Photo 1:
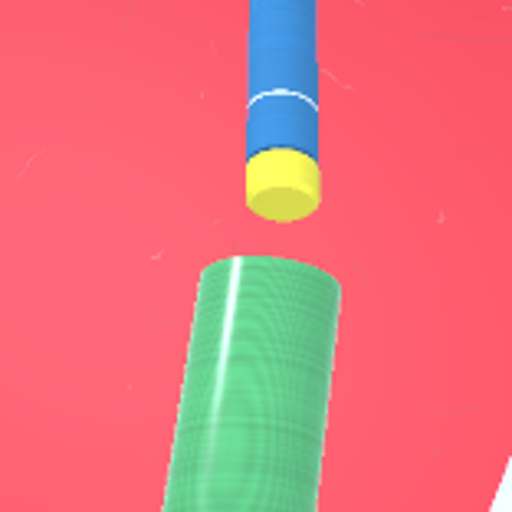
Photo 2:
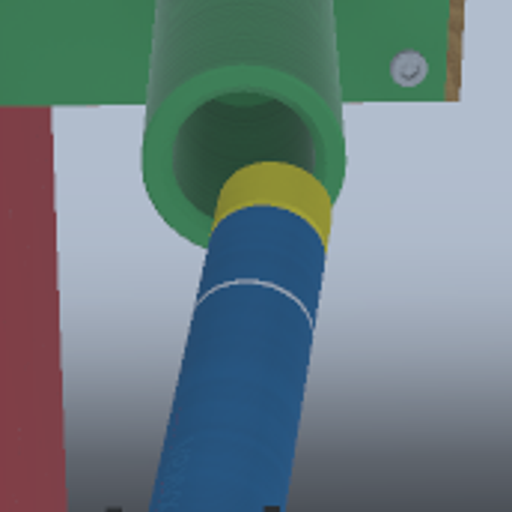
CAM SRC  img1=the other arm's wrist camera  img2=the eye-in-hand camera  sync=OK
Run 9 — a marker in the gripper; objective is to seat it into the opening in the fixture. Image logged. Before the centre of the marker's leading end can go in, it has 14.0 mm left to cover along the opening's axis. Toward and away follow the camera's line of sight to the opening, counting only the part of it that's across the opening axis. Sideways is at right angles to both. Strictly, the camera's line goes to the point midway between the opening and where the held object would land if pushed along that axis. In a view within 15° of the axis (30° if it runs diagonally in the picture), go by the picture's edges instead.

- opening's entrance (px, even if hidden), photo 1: (272, 282)
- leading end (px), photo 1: (282, 204)
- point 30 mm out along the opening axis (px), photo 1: (292, 138)
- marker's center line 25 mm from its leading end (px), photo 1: (283, 99)
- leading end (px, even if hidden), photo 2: (276, 205)
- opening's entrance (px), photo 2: (243, 164)
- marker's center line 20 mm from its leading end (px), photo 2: (253, 321)
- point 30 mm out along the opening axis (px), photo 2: (242, 289)
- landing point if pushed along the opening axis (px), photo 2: (274, 150)
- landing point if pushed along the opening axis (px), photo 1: (273, 274)
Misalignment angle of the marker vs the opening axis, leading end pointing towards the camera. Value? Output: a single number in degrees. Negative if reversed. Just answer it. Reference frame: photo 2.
10
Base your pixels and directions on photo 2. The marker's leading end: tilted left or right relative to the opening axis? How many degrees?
7 degrees right
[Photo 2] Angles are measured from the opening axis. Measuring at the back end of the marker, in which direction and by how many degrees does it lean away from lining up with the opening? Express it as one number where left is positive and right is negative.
+7°
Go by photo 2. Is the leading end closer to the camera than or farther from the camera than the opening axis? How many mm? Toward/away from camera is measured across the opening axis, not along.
1.7 mm closer
